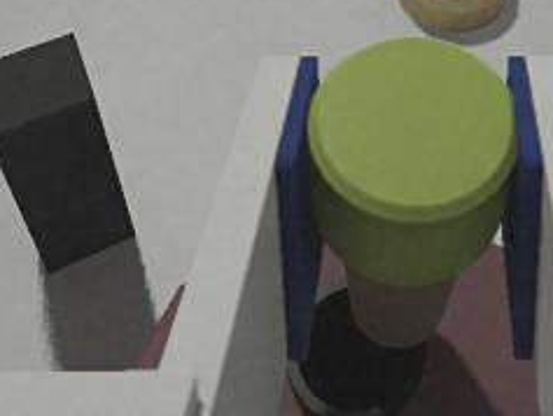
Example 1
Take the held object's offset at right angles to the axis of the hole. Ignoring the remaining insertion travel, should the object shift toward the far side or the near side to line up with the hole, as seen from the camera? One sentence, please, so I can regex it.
It should shift toward the near side.
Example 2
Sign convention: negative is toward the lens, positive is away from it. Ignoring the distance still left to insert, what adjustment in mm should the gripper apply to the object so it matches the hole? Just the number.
-3
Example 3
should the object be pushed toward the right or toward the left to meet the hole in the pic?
toward the left
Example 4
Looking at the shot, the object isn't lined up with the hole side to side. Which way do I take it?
Left
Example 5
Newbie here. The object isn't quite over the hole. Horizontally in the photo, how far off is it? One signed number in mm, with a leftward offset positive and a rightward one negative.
-5 mm
